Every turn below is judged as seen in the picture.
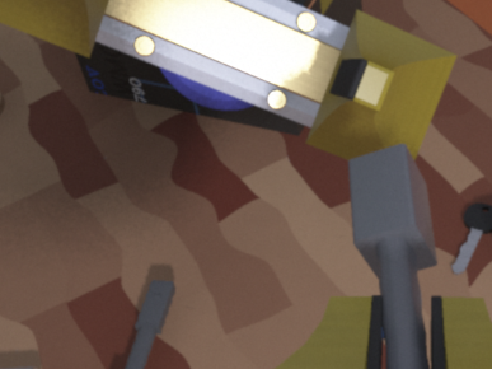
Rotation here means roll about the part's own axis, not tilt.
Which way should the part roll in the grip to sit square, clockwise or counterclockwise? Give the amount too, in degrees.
20° clockwise
